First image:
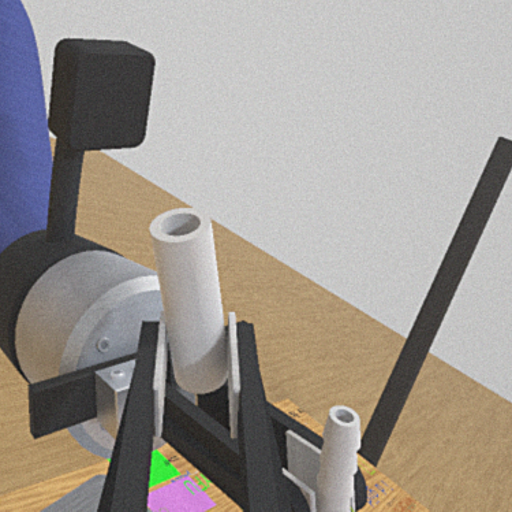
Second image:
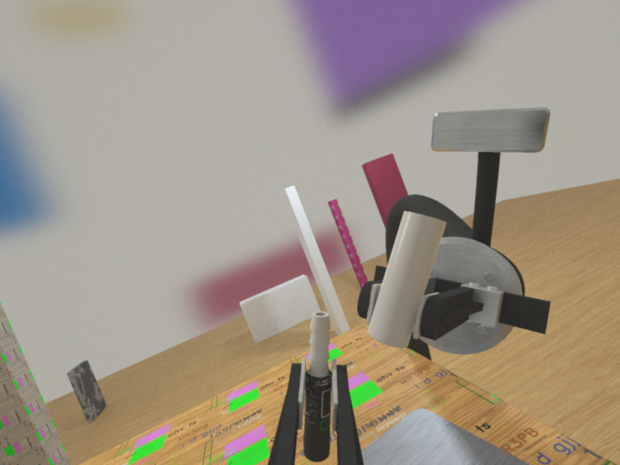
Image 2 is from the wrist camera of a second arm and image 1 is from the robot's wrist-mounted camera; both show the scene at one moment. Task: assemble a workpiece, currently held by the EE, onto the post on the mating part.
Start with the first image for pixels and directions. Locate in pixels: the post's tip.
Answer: (344, 415)
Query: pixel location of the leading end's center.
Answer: (202, 371)
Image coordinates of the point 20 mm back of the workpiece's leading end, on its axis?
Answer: (192, 303)
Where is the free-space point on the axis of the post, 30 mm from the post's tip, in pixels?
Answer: (361, 290)
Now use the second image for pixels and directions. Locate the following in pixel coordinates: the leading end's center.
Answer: (387, 338)
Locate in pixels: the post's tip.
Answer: (320, 314)
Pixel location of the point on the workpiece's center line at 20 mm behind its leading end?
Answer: (405, 279)
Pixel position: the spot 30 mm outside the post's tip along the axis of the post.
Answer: (322, 239)
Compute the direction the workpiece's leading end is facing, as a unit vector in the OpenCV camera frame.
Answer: [-0.28, 0.96, 0.06]
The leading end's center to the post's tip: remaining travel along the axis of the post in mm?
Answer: 1.7 mm
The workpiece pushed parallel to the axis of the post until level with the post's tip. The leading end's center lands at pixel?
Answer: (386, 343)
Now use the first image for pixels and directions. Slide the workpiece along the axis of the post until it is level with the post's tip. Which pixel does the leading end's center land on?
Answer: (201, 378)
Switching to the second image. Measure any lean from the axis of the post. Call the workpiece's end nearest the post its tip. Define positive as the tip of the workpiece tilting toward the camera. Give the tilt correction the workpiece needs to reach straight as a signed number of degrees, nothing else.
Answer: -4
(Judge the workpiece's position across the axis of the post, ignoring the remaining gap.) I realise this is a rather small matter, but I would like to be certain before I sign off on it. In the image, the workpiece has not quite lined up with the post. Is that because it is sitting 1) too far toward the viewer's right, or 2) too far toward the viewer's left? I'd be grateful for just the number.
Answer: 1
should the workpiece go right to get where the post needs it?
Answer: no
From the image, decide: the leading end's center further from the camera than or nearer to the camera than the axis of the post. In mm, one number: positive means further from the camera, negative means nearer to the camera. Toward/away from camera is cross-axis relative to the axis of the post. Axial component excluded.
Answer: -22.7
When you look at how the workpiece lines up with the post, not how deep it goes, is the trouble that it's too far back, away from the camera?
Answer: No
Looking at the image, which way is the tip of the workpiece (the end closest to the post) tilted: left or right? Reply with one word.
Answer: left
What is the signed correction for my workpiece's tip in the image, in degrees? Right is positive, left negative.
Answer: 14°
